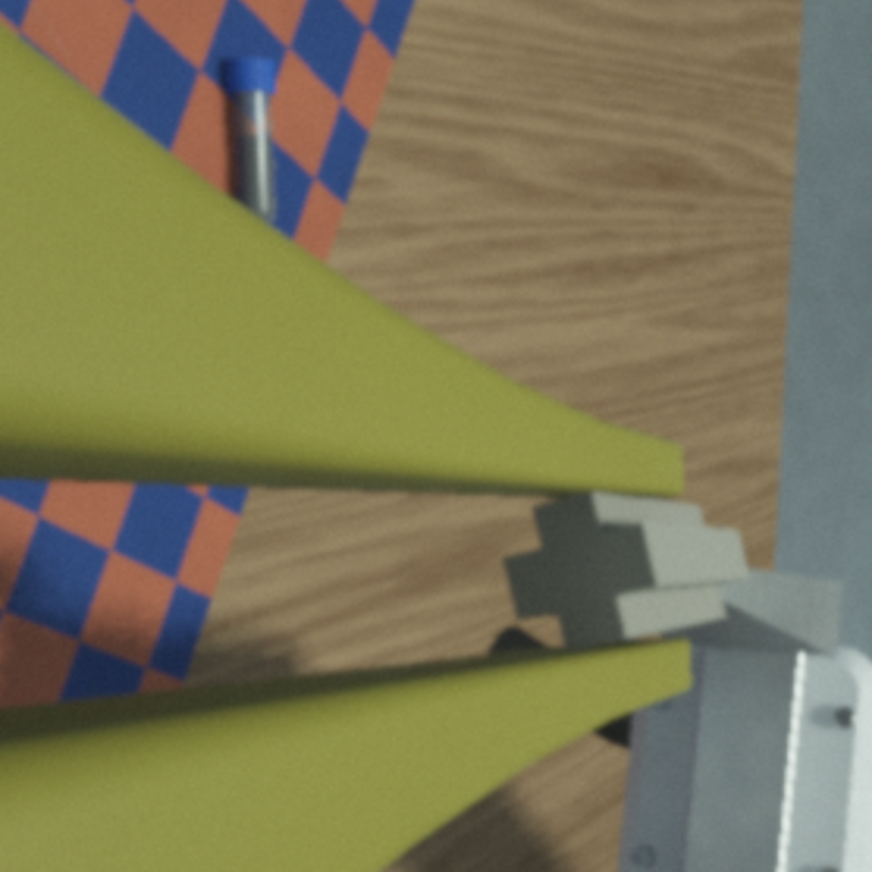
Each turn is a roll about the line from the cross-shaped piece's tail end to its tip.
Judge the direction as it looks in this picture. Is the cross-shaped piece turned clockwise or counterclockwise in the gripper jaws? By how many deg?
11° counterclockwise

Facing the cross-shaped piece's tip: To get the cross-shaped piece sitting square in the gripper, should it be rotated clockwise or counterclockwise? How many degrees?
11° counterclockwise
